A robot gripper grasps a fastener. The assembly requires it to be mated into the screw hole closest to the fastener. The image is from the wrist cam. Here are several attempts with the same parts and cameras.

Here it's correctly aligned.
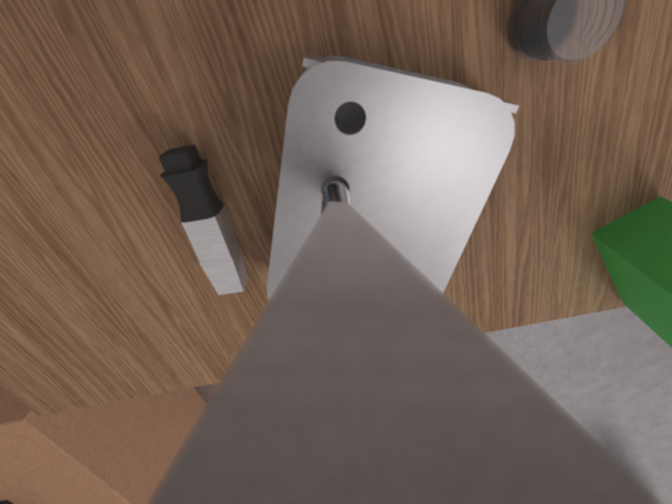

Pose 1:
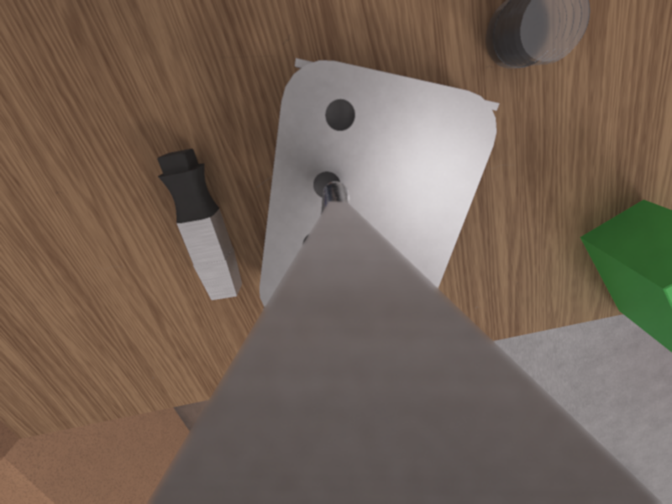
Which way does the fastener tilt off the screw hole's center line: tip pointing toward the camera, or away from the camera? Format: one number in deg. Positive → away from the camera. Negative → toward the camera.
-6

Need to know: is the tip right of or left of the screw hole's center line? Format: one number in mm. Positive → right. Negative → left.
+3.9
